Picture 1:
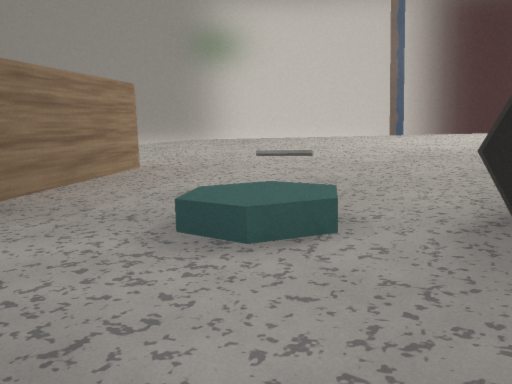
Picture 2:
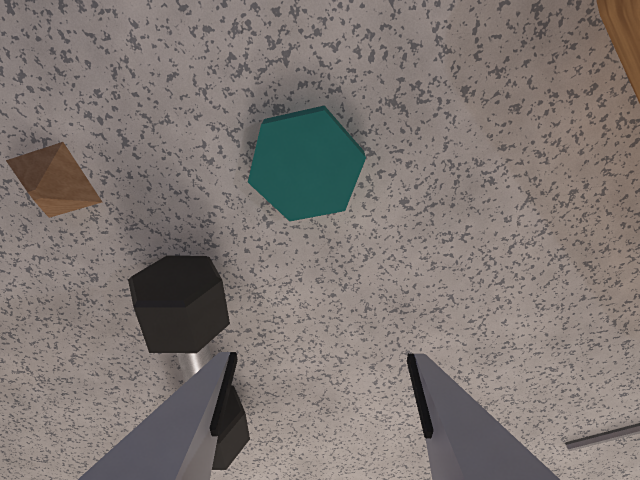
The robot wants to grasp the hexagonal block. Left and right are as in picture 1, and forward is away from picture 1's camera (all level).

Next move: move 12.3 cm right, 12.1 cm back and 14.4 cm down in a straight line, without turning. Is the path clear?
No
